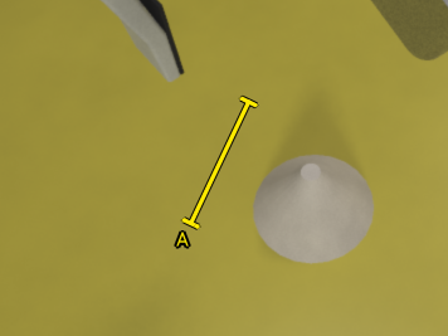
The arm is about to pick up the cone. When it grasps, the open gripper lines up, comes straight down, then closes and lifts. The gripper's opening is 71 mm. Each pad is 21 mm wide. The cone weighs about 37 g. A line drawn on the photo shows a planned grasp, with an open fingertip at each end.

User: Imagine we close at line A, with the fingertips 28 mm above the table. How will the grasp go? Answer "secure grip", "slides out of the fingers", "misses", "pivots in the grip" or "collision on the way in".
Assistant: misses
